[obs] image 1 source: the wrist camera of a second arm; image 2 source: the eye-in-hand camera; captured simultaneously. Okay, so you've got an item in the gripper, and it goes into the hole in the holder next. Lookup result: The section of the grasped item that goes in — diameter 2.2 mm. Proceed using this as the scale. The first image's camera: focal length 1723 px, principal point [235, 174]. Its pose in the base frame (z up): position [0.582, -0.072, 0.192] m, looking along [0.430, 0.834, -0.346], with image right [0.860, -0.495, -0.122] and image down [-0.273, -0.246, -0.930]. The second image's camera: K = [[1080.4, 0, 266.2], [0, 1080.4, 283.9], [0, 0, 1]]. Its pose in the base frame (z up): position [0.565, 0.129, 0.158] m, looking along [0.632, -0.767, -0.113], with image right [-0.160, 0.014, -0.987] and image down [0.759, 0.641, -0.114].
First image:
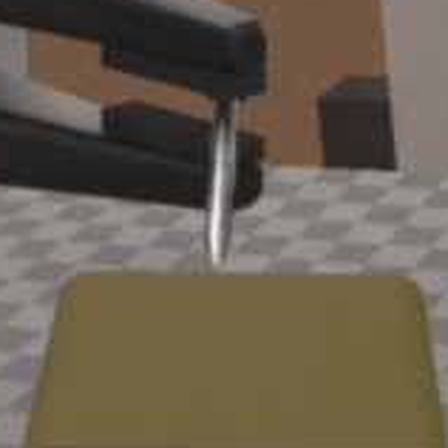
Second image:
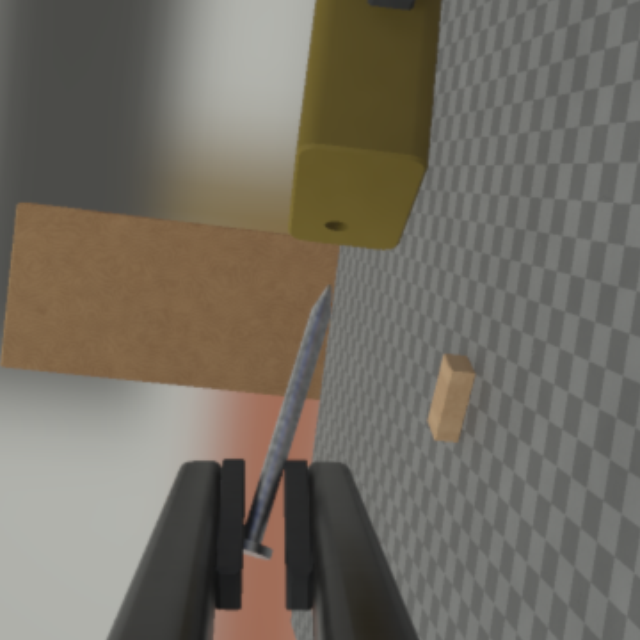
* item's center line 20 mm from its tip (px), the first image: [224, 133]
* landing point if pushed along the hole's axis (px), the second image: [339, 194]
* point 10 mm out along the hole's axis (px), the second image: [328, 305]
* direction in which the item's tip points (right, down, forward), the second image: [0.30, -0.90, 0.31]
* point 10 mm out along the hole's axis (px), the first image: [331, 279]
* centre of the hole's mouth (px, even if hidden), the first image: [335, 341]
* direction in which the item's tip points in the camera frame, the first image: [-0.03, 0.55, -0.83]
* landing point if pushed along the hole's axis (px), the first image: [210, 334]
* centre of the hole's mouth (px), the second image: [337, 226]
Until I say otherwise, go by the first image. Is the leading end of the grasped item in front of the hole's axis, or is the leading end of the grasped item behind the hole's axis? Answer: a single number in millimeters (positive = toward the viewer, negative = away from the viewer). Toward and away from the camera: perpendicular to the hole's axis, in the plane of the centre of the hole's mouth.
0.5
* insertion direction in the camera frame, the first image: [-0.02, 0.40, -0.92]
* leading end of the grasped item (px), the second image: [329, 285]
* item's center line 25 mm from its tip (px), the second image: [260, 509]
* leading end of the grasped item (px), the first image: [215, 268]
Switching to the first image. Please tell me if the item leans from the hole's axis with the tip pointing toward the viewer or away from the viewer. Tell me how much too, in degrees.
away, 10 degrees
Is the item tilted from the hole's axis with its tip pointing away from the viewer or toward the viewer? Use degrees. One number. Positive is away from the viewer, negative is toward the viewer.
10
